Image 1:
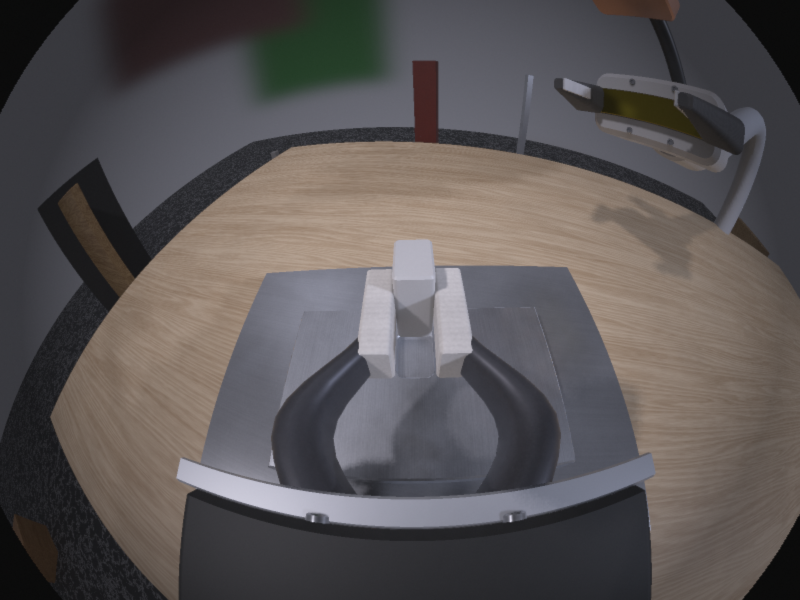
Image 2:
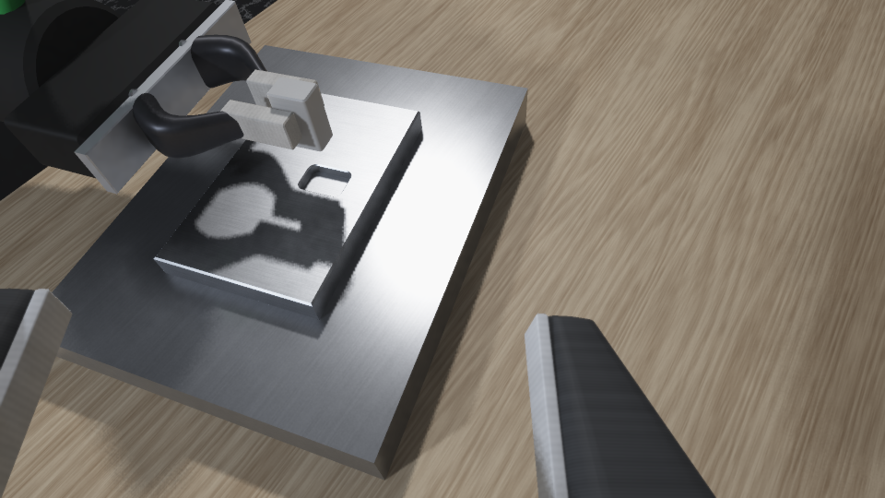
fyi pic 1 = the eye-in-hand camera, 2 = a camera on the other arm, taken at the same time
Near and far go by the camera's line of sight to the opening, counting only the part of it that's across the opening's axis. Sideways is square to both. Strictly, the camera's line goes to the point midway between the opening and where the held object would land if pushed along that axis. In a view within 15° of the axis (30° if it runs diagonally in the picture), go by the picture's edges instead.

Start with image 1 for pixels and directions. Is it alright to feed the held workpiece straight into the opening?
Yes. It's lined up and straight, so slide it straight in.
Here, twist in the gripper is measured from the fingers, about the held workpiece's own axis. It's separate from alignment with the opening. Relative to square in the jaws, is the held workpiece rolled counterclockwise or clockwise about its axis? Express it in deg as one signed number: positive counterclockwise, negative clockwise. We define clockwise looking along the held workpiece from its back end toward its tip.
0
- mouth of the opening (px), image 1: [415, 354]
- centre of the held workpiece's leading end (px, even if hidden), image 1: [414, 317]
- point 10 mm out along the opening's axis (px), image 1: [415, 341]
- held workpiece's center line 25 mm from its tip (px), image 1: [413, 262]
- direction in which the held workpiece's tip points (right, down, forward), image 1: [0.05, 0.65, 0.76]
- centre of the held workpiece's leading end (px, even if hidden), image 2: [310, 140]
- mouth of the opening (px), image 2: [324, 179]
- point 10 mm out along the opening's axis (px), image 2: [319, 164]
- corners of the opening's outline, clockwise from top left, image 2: [312, 163], [352, 172], [338, 197], [296, 187]
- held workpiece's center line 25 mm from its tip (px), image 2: [293, 92]
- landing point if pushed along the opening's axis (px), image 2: [324, 179]
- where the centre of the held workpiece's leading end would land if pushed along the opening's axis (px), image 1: [415, 354]
